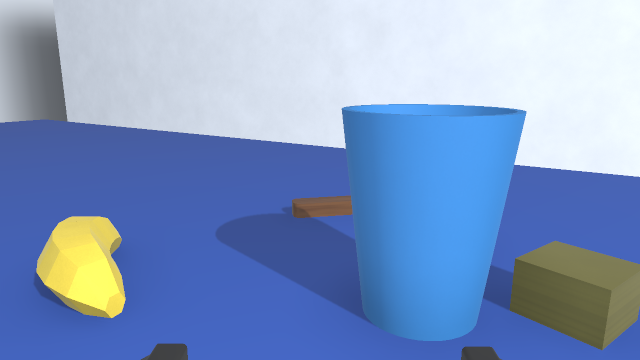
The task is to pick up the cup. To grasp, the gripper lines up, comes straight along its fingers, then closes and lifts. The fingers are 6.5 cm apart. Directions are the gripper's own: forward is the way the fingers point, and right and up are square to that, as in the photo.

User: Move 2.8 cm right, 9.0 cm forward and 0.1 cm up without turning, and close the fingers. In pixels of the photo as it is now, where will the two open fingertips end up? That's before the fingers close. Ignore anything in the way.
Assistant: (314, 229) and (463, 230)

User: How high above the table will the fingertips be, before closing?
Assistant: 4.9 cm

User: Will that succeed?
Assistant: No

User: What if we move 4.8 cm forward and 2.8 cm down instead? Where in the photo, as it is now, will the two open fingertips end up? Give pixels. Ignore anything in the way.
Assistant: (233, 347) and (415, 348)
